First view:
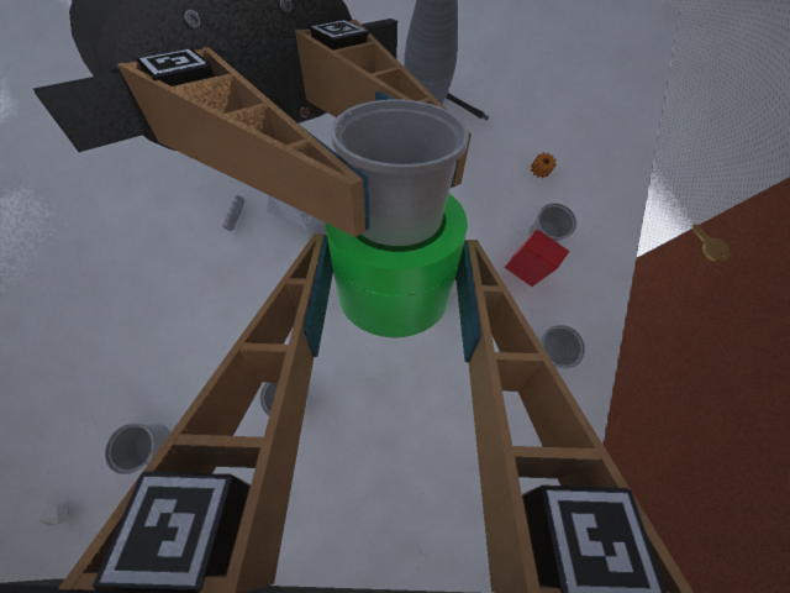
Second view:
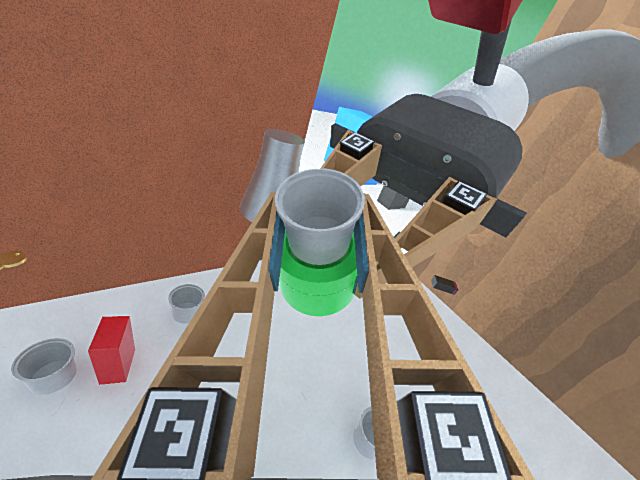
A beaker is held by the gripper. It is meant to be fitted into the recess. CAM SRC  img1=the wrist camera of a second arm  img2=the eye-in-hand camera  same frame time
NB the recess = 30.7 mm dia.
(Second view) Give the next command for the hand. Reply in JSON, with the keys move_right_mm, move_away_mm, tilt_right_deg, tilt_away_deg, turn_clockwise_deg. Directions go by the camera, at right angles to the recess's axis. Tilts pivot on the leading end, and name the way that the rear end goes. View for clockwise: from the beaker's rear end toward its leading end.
{"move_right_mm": 0.0, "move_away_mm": 0.0, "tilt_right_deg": 0, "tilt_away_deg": 0, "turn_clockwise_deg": 0}
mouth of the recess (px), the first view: (396, 216)
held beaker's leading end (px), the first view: (396, 214)
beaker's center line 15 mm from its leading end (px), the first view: (398, 169)
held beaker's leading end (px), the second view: (319, 238)
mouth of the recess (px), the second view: (319, 240)
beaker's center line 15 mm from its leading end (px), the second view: (319, 216)
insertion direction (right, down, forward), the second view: [-0.01, 0.61, 0.79]
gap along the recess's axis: 1.0 mm
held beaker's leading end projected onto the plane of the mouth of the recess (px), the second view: (319, 240)
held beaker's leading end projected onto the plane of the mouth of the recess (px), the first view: (396, 216)
